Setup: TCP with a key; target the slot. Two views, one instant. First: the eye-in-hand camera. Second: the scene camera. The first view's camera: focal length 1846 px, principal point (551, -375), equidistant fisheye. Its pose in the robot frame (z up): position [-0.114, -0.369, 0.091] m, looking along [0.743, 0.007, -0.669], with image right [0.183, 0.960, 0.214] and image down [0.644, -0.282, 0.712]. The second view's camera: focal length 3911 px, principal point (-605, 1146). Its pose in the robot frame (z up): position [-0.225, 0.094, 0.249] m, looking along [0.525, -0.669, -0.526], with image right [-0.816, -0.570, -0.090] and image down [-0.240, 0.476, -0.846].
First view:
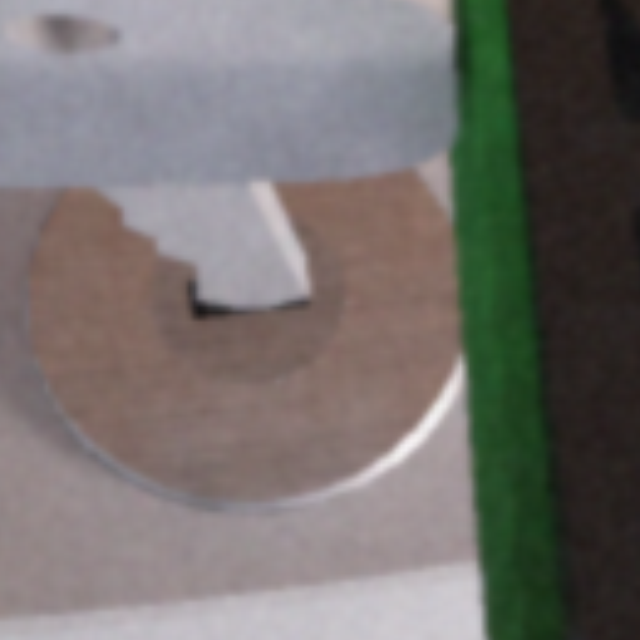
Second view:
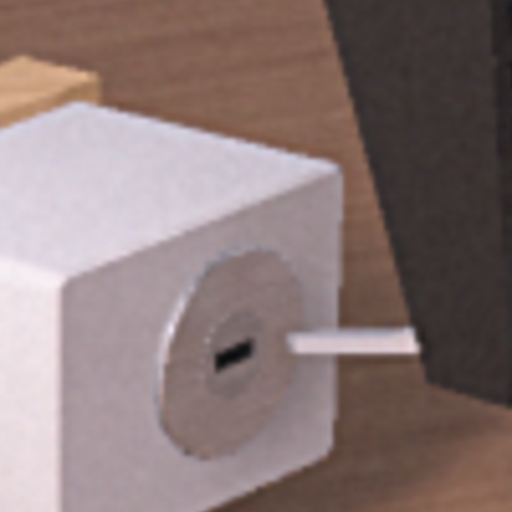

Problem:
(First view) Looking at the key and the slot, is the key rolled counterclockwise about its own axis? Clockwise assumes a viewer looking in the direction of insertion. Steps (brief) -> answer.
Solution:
Across its tip, its midline runs from (234, 290) to (269, 289)
Matched to the slot, that would run from (235, 292) to (269, 286)
So it's rolled about 7° clockwise
Answer: No
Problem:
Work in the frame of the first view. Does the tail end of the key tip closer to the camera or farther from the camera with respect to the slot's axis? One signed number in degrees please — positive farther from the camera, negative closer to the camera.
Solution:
-12
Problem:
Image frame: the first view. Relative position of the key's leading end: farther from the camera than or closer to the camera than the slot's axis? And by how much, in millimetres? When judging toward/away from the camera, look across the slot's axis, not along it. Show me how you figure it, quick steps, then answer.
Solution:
The first view: tip at (252, 289), slot at (247, 293)
The second view: tip at (292, 342), slot at (234, 354)
Let g be the gap along the axis, d the offset away from the first view's camera, and s the offset to the right in the first view
s ≈ 0.3 mm
In the first view it looks 0.2 mm out along the axis: 0.4 g + 0.92 d = 0.2
In the second view it looks 7.1 mm out along the axis: 0.79 g + 0.25 d - 0.55 s = 7.1
Solving: g = 10.6 mm, d = -4.4 mm
Answer: 4.4 mm closer
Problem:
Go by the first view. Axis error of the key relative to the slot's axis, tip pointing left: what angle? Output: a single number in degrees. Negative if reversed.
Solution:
-6
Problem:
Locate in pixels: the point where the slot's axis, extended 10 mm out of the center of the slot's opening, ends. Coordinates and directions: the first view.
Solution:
(241, 230)
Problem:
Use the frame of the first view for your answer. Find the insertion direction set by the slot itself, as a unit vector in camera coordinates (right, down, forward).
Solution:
[-0.10, 0.70, 0.71]
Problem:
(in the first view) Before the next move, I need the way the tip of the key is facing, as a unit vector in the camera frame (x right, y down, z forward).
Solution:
[-0.03, 0.52, 0.85]
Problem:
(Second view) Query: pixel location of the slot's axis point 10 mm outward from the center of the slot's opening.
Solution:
(288, 370)
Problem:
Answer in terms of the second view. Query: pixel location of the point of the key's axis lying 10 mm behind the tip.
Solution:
(353, 341)
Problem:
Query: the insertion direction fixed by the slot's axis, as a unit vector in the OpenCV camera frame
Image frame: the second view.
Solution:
[-0.62, -0.37, 0.69]
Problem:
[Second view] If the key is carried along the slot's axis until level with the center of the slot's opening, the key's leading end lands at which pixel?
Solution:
(234, 325)
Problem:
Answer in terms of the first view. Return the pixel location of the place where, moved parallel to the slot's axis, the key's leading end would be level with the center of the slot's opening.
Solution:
(258, 352)
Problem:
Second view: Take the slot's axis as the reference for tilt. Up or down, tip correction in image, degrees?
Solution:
Up 14°
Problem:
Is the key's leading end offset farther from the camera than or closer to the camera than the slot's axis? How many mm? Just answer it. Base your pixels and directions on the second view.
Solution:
2.1 mm closer
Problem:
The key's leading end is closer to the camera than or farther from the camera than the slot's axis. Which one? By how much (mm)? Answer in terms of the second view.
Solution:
2.1 mm closer
